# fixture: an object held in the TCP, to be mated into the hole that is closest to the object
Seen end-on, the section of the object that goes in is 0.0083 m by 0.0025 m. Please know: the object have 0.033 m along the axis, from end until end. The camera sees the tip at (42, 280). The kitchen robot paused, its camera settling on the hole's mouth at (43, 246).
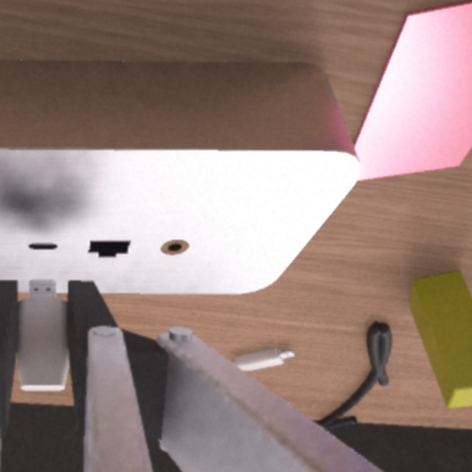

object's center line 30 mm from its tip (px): (42, 378)
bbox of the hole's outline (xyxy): [28, 243, 57, 249]
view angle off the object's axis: 65.6 degrees
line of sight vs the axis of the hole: 56.1 degrees
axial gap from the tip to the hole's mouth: 10.4 mm
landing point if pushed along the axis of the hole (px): (42, 252)
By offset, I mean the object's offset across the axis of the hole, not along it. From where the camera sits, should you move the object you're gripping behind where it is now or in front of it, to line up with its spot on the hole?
In front
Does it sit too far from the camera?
Yes.
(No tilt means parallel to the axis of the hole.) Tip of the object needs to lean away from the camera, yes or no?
Yes
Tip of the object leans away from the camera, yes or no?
No
